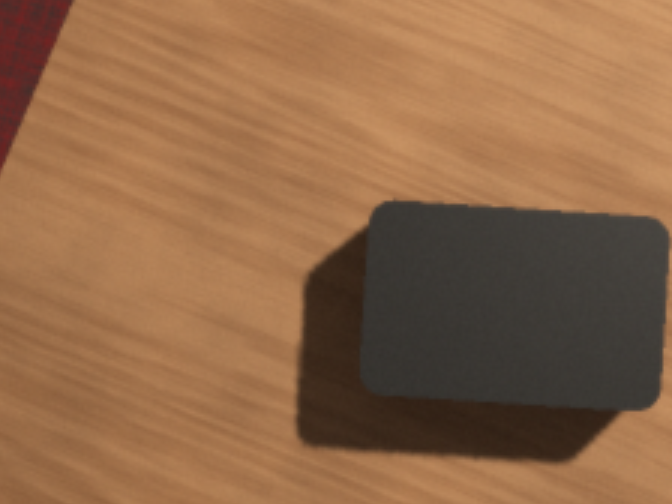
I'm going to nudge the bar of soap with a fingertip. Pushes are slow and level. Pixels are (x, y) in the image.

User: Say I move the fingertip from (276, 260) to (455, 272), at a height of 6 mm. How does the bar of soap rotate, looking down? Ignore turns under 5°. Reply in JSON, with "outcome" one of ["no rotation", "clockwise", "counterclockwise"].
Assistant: {"outcome": "clockwise"}
